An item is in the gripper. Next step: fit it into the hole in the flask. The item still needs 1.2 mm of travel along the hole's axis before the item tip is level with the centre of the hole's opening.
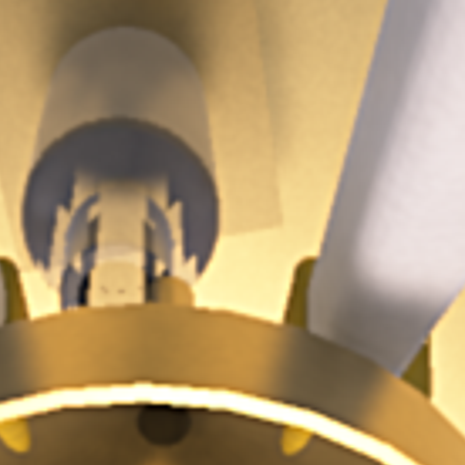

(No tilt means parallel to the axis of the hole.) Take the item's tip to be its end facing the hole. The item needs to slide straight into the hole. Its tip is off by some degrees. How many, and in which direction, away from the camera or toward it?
5 degrees, toward the camera.
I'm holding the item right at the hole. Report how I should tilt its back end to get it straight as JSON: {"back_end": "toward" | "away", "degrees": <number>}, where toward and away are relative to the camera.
{"back_end": "toward", "degrees": 5}
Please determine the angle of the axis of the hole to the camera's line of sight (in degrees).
21
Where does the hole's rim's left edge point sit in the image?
(76, 299)
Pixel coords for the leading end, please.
(169, 299)
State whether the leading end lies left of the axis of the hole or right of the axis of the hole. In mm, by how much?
5.3 mm right
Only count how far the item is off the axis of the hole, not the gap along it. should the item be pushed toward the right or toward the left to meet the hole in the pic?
toward the left
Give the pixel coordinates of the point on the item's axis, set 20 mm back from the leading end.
(165, 398)
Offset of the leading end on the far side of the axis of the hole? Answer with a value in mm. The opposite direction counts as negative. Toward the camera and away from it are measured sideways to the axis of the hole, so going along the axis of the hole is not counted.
-0.5
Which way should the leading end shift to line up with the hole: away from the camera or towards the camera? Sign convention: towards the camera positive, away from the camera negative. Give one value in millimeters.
-0.5
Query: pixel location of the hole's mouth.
(116, 299)
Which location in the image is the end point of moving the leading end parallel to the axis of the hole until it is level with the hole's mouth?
(169, 295)
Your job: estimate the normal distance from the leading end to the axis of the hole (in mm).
5.4
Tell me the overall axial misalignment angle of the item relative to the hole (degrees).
5
